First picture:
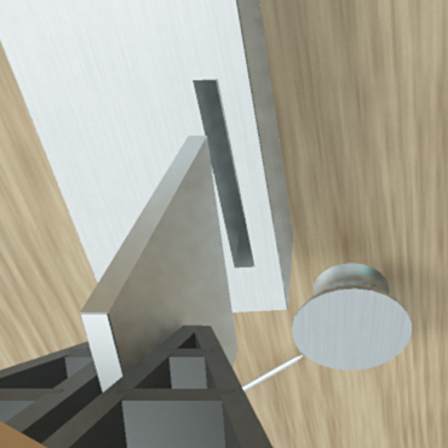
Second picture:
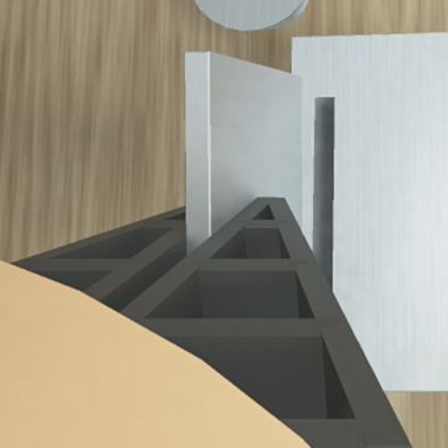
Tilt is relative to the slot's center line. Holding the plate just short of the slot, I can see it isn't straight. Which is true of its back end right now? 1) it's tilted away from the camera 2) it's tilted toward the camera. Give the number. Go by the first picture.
2
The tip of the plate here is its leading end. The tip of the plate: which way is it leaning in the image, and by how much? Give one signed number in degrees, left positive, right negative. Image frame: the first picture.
-6.1°
